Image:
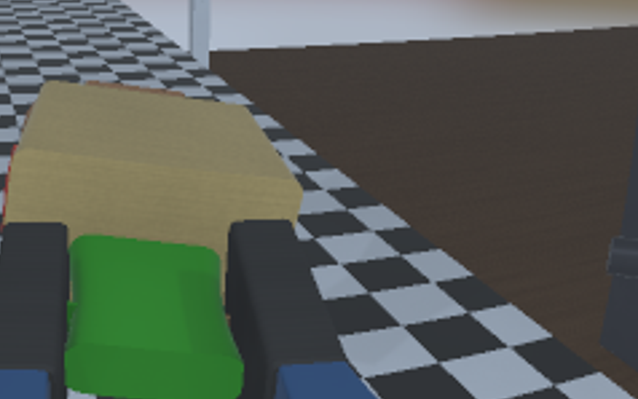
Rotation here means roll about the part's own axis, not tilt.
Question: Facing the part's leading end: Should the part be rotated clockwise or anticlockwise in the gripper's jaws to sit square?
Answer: Clockwise

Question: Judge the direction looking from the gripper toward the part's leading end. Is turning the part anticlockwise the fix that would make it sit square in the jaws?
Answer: Yes
